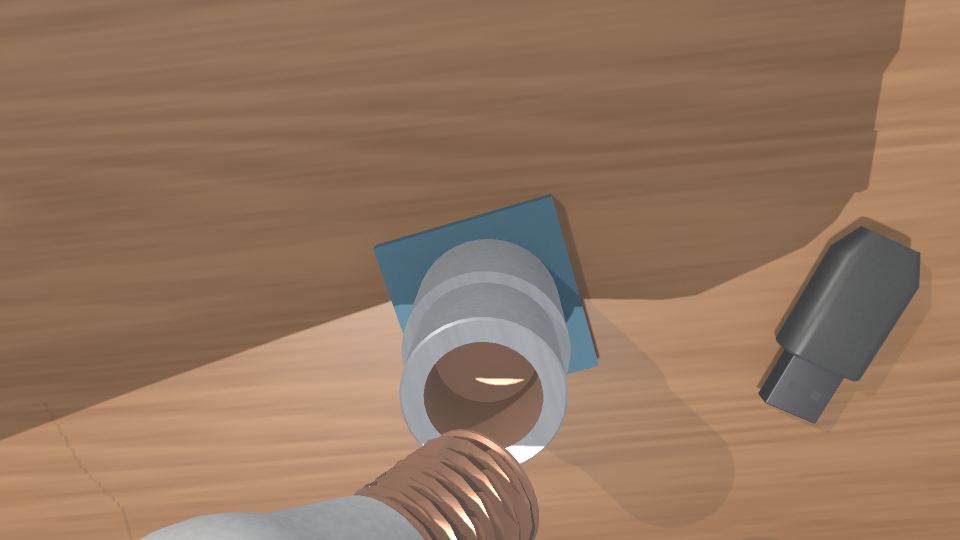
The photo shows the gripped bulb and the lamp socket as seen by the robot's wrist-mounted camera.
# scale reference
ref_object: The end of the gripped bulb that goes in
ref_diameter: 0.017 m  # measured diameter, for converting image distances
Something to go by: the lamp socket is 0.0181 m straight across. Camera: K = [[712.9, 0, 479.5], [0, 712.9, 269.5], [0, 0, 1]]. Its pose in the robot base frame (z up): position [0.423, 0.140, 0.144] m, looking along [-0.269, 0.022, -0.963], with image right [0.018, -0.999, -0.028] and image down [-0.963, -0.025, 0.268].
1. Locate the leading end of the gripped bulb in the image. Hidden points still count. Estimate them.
[481, 492]
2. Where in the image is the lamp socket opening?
[483, 397]
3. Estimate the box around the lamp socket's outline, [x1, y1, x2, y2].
[423, 342, 542, 451]
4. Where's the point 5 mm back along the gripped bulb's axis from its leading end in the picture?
[455, 514]
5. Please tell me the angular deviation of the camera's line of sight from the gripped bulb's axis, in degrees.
47
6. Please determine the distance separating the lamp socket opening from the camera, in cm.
10.9 cm
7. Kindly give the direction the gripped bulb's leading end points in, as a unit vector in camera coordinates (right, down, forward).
[0.57, -0.24, 0.79]
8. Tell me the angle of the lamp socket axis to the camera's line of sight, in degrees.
26
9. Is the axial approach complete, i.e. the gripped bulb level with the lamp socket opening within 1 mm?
No
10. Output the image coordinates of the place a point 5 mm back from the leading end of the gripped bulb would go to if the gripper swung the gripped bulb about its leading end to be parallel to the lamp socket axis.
[480, 518]
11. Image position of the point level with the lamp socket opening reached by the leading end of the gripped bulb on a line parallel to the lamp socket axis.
[485, 399]
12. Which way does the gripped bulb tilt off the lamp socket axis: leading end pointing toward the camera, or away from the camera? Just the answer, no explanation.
Toward
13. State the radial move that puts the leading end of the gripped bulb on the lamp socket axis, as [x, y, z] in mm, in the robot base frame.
[0.3, 0.3, 0.0]
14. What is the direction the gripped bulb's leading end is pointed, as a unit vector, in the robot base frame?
[0.03, -0.55, -0.84]
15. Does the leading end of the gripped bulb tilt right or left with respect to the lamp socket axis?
Right
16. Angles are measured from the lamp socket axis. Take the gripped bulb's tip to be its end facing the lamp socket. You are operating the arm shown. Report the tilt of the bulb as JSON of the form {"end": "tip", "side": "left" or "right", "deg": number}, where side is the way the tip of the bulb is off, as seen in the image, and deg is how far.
{"end": "tip", "side": "right", "deg": 33}
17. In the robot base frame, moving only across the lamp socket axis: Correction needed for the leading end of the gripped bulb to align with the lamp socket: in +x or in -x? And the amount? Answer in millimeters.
0.3 mm +x
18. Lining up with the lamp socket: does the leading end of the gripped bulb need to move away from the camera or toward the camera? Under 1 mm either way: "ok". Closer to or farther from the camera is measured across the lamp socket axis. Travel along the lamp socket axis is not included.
ok
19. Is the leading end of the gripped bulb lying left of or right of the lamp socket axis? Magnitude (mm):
0.3 mm right
